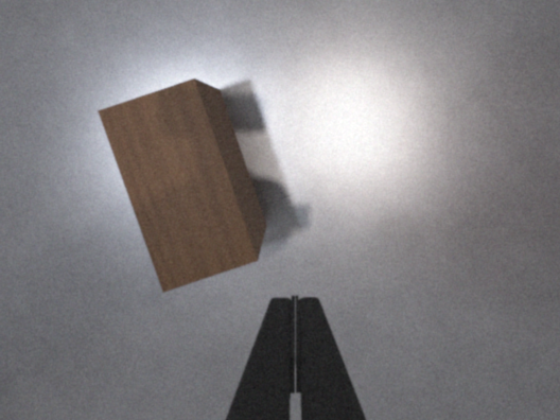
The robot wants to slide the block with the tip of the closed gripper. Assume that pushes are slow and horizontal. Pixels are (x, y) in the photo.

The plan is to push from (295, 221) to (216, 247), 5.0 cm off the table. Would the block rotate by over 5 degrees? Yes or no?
Yes
